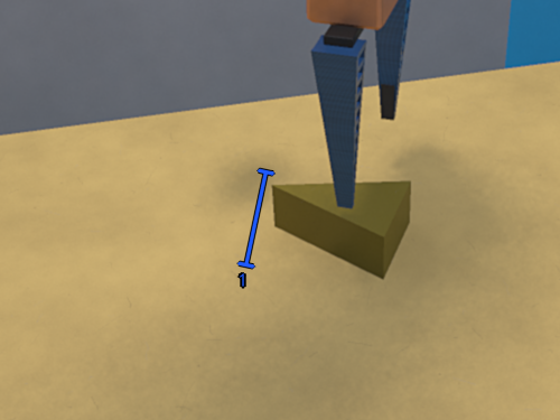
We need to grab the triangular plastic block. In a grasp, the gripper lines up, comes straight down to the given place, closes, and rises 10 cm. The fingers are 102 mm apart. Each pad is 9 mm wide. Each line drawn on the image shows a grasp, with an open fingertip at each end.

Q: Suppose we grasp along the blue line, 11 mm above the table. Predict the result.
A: The fingers miss it, and close on air.
